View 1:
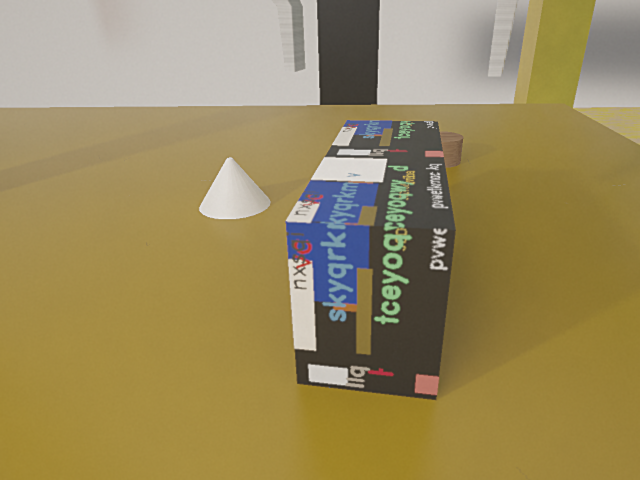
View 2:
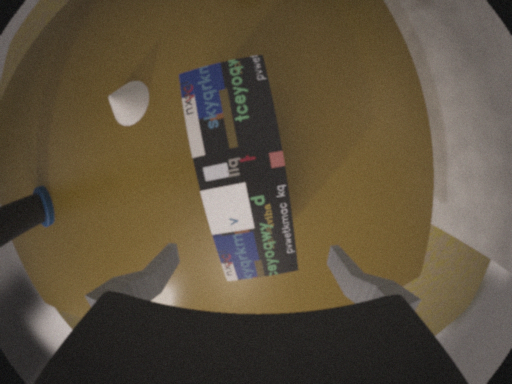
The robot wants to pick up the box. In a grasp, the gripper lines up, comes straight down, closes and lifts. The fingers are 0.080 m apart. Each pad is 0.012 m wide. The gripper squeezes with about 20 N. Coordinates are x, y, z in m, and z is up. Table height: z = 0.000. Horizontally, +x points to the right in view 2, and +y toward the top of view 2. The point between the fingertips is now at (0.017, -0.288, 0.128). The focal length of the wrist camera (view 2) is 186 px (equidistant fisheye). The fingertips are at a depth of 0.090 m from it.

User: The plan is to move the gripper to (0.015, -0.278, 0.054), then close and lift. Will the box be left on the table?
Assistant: No.

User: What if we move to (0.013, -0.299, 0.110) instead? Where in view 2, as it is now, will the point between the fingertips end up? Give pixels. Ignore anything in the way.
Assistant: (247, 256)

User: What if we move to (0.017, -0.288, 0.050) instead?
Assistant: (254, 208)

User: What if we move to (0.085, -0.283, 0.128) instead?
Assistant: (373, 241)

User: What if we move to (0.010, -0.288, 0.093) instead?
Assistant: (243, 228)
